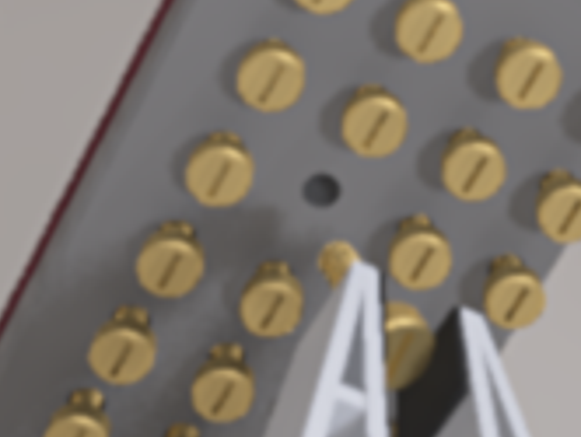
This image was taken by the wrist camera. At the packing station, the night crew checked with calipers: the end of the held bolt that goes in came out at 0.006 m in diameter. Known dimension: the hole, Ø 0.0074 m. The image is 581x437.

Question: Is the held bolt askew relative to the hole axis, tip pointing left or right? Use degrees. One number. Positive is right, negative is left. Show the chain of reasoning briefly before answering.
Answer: Tip at (335, 257)
20 mm back along its center line: (381, 329)
If it were straight, that would be at (338, 335)
The difference has a component of 42.9 px right
At about 6.96 px/mm, that's 42.9 / 6.96 = 6.2 mm
Its back end leans asin(6.2 / 20) = 18° that way, so its tip points left
Final answer: -18
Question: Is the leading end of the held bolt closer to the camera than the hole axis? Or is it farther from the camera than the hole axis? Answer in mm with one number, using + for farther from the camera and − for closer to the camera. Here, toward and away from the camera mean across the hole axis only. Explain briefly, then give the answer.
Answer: Tip at (335, 257), hole at (321, 191)
Gap along the axis ≈ 31.6 mm
Pushed straight in, it lands at (331, 163)
Its miss has a component of 27.4 px closer to the camera
Scale that way ≈ 4.82 px/mm
Offset = 27.4 / 4.82 = 5.7 mm
Final answer: -5.7
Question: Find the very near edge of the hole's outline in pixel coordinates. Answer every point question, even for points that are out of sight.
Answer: (320, 173)
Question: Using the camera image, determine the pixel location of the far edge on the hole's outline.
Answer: (322, 208)
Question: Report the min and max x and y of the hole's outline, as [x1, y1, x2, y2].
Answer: [301, 173, 341, 208]
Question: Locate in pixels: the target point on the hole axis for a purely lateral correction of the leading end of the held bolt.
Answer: (323, 289)
